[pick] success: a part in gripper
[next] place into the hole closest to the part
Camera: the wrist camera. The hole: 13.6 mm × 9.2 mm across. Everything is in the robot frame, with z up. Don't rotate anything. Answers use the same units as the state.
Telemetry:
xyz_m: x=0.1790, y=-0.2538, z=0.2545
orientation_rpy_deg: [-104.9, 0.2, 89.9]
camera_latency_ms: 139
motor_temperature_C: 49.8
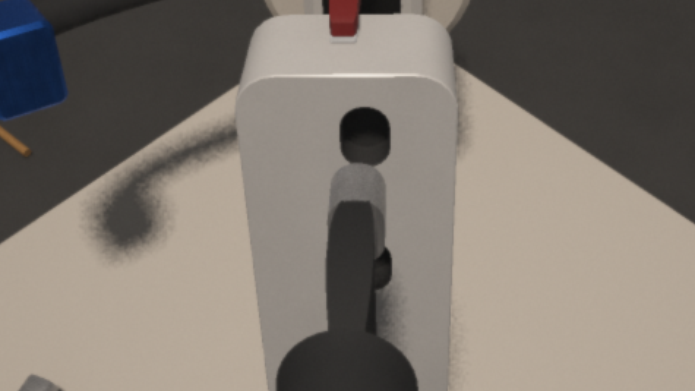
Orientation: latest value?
[-104.9, 0.2, 89.9]
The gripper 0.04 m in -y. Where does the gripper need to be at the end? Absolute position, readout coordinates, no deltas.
x=0.1790, y=-0.2938, z=0.2545
